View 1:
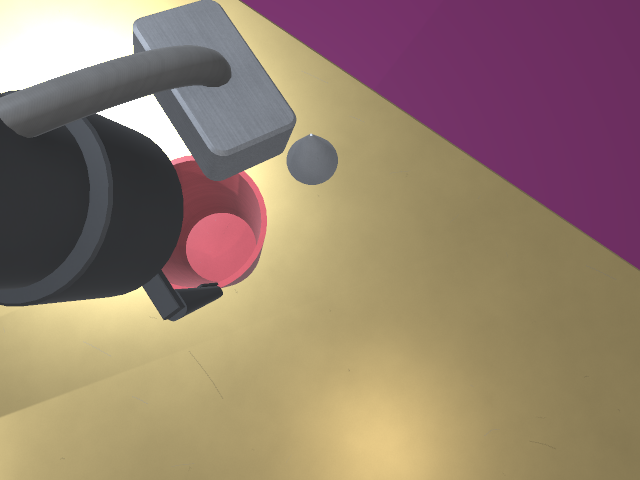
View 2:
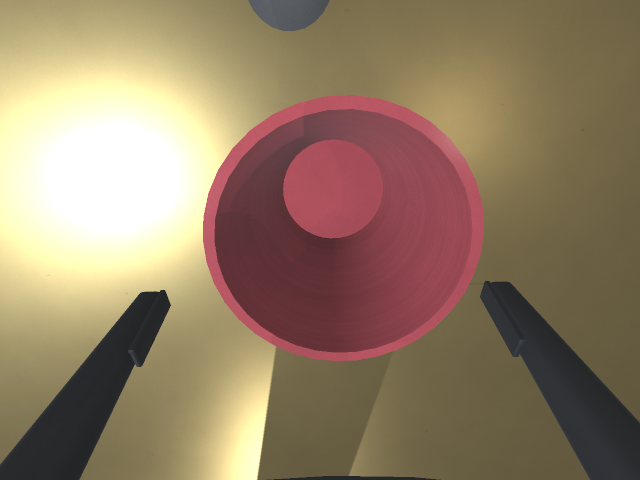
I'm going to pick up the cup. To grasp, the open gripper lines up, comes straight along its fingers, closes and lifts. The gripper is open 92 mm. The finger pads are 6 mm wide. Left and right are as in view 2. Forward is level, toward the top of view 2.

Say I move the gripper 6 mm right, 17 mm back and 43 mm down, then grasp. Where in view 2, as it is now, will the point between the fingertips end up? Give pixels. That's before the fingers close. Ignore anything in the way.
(336, 279)

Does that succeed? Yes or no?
No

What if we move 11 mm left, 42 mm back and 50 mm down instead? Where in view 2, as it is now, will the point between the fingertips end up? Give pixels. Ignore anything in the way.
(298, 321)

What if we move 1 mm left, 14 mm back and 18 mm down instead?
(321, 302)
